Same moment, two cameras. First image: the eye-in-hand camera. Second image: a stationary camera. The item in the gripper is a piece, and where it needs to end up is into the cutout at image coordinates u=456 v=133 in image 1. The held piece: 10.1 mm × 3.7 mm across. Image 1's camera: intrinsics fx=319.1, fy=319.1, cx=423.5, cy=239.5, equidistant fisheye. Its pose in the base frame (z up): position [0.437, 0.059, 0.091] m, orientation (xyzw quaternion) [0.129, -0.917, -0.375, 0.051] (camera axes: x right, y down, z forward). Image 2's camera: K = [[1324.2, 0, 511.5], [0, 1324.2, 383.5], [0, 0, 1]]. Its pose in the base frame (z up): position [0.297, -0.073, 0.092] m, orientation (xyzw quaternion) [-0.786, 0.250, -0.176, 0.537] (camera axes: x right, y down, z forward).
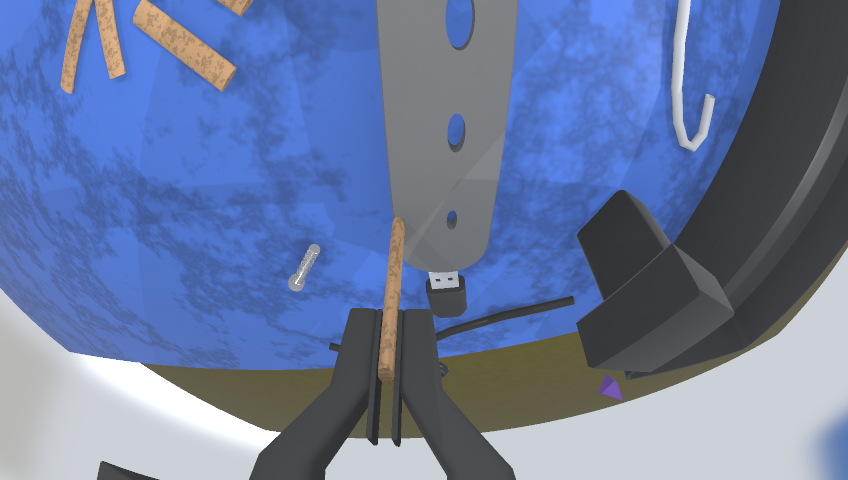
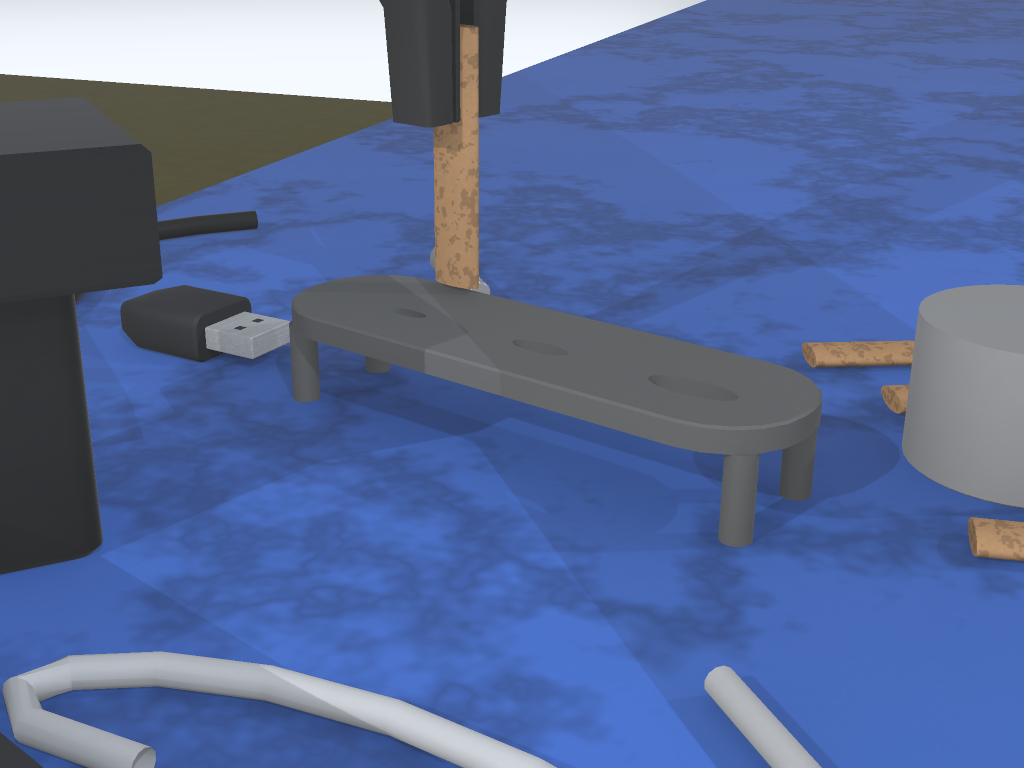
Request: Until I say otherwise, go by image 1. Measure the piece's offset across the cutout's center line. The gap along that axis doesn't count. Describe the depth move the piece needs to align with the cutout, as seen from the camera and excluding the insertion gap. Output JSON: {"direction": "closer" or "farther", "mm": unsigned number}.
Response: {"direction": "closer", "mm": 31}
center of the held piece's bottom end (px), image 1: (398, 229)
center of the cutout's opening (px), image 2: (539, 347)
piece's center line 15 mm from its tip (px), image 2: (456, 204)
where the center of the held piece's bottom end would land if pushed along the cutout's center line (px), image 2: (456, 288)
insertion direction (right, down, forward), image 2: [-0.01, 0.93, 0.36]
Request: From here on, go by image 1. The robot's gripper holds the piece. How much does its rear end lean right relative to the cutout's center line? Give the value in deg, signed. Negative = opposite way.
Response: 0.0
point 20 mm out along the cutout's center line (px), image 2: (541, 228)
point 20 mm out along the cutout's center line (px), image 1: (464, 177)
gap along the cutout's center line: 1 mm
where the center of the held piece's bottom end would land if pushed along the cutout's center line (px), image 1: (398, 227)
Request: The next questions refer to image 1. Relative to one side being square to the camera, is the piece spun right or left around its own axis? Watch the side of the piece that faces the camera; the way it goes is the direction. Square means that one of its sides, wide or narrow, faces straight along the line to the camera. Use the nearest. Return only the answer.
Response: left
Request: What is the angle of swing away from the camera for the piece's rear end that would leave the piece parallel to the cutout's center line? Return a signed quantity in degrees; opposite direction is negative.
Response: 0.0
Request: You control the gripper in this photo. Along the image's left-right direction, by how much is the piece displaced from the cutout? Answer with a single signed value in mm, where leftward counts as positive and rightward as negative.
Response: +16 mm
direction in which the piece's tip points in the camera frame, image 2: [-0.01, 0.93, 0.36]
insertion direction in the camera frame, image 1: [0.00, -0.70, 0.71]
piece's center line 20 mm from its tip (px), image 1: (393, 281)
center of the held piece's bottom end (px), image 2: (456, 283)
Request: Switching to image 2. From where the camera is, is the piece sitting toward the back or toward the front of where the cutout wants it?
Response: back
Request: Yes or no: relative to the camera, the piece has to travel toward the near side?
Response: Yes
